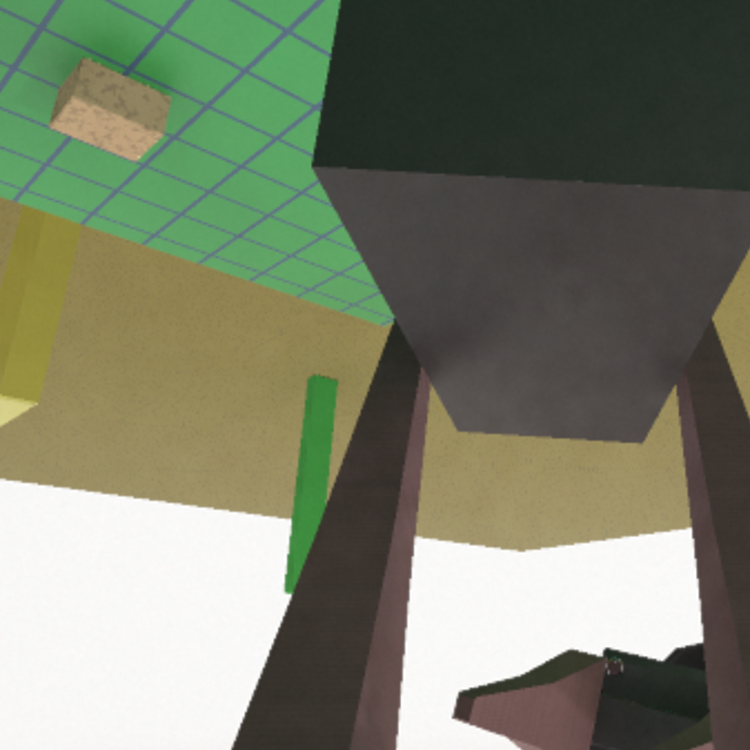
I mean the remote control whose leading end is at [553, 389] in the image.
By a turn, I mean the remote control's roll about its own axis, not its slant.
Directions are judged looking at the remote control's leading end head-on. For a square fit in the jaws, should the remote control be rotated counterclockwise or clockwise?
clockwise
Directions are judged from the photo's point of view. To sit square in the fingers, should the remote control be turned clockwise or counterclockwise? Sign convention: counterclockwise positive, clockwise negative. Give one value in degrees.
4.0
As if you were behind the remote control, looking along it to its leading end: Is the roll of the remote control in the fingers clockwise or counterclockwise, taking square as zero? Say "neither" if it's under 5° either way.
neither
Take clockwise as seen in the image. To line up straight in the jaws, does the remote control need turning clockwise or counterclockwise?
counterclockwise
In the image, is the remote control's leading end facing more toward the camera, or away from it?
away
